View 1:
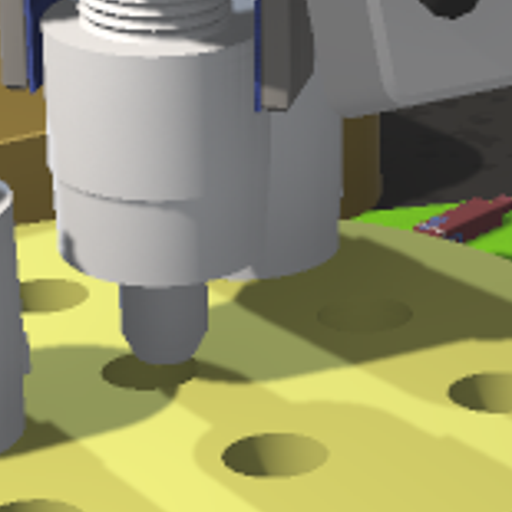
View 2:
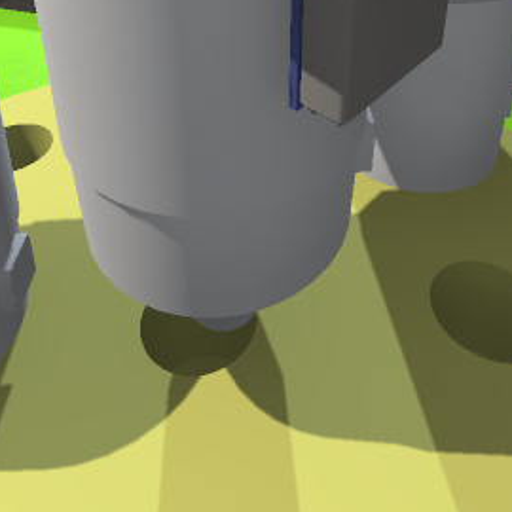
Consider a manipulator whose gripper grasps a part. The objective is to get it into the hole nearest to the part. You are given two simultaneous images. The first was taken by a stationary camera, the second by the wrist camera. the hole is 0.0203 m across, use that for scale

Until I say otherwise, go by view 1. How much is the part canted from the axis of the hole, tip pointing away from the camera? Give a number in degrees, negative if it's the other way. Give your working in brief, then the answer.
Tip at [164, 351]
50 mm back along its center line: [158, 119]
If it were straight, that would be at [151, 115]
The difference has a component of 3.8 px towards the camera
At about 1.61 px/mm, that's 3.8 / 1.61 = 2.4 mm
Its rear end leans asin(2.4 / 50) = 3° that way, so its tip points away from the camera
Final answer: 3

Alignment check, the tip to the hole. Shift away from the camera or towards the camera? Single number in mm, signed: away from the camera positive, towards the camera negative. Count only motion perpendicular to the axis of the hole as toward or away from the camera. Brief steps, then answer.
View 1: tip at [164, 351], hole at [150, 370]
View 2: tip at [224, 297], hole at [199, 318]
Let g be the gap along the axis, d the offset away from view 1's camera, and s the offset to the right in view 1
s ≈ 3.0 mm
In view 1 it looks 3.6 mm out along the axis: 0.92 g + 0.39 d = 3.6
In view 2 it looks 4.7 mm across the axis (right is positive): 0.57 d + 0.82 s = 4.7
Solving: g = 2.2 mm, d = 3.9 mm
Final answer: -3.9

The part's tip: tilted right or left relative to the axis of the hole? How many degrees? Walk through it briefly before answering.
Tip at [164, 351]
50 mm back along its center line: [158, 119]
If it were straight, that would be at [151, 115]
The difference has a component of 7.5 px right
At about 5.14 px/mm, that's 7.5 / 5.14 = 1.5 mm
Its rear end leans asin(1.5 / 50) = 2° that way, so its tip points left
Final answer: 2 degrees left
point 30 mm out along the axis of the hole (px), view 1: [142, 231]
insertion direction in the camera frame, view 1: [0.04, 0.88, 0.48]
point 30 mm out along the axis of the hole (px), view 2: [189, 179]
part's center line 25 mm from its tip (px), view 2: [220, 189]
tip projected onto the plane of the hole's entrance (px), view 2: [225, 306]
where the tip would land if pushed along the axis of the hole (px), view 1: [165, 361]
